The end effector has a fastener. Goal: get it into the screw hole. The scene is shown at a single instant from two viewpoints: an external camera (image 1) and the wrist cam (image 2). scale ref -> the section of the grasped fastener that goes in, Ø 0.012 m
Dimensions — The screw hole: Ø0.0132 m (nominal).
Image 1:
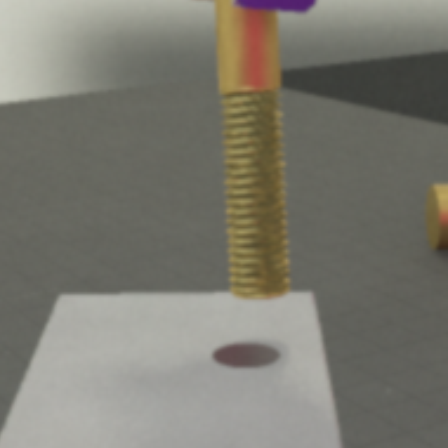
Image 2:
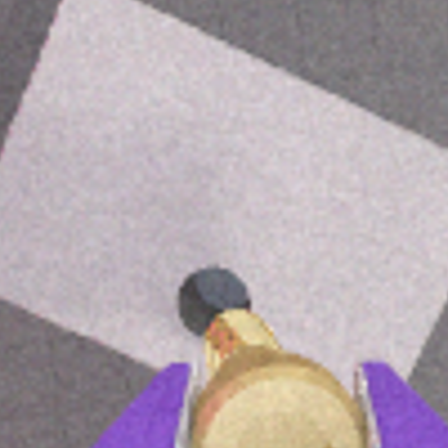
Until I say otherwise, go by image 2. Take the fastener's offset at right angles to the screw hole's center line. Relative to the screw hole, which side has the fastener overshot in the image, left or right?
Right

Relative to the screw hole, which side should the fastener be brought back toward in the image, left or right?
Left

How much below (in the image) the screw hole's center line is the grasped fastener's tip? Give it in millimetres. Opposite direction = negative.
+5.5

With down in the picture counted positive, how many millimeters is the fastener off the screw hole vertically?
5.5 mm

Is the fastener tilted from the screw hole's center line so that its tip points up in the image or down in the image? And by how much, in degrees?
0°
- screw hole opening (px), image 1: (246, 355)
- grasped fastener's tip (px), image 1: (260, 292)
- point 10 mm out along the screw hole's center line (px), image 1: (245, 306)
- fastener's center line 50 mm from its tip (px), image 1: (247, 34)
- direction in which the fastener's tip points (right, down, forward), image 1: [0.06, 0.98, 0.20]
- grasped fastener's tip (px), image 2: (238, 342)
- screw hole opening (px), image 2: (213, 303)
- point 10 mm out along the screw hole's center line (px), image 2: (210, 310)
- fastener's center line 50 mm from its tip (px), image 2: (261, 402)
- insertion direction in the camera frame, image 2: [0.00, -0.20, 0.98]
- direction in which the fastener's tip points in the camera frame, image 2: [-0.08, -0.20, 0.98]
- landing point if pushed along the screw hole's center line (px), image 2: (240, 334)
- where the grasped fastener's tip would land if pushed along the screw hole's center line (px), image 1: (260, 342)
